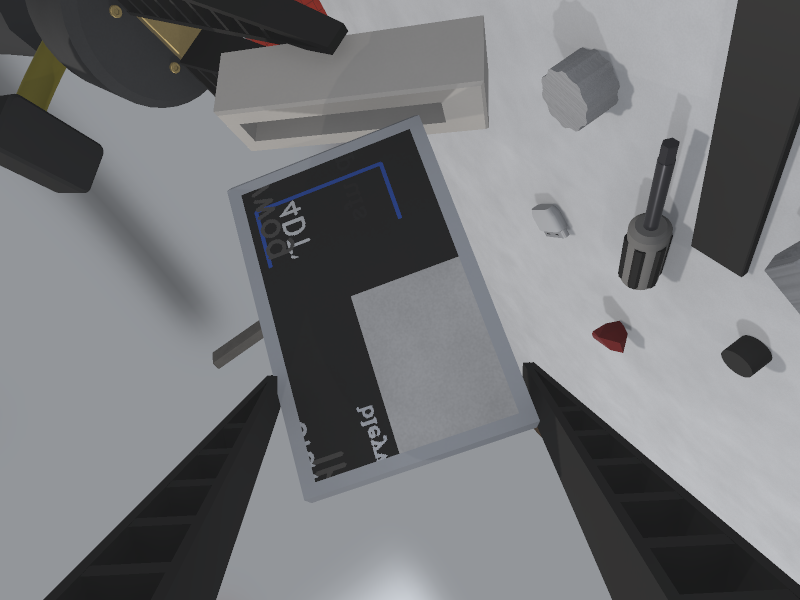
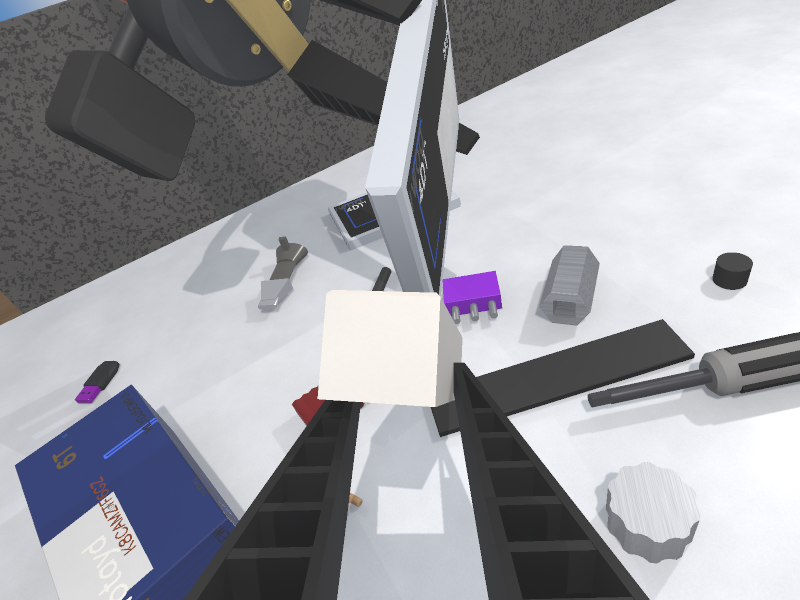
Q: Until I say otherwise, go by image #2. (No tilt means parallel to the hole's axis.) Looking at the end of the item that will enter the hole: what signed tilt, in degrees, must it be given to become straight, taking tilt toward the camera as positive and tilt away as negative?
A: -20°

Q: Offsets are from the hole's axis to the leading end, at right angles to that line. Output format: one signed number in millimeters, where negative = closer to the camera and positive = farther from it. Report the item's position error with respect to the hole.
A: -4.8

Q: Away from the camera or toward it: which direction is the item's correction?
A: Away from the camera.

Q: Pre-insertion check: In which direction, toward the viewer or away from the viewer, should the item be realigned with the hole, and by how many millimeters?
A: Away from the viewer, 4.8 mm

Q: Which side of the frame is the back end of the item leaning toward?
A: Right

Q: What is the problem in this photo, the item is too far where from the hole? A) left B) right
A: A
